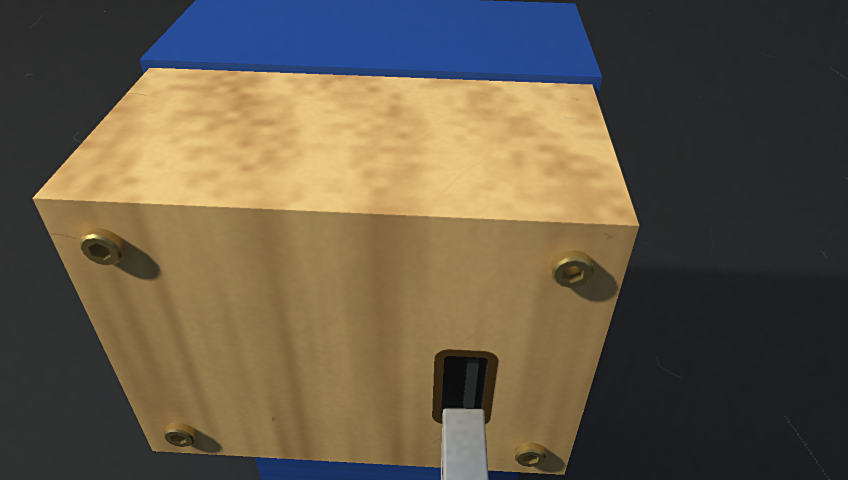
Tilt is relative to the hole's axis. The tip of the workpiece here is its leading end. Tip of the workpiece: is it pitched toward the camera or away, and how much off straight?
Toward, 2°

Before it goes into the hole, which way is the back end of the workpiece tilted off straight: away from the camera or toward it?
The back end is tilted 2° away from the camera.

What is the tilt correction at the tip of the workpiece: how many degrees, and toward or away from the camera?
2° away from the camera

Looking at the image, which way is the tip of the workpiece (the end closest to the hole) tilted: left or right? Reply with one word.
left

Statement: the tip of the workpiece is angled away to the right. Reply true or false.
false

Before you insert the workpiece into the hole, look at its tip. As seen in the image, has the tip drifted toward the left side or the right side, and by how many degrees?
The left side, 2 degrees
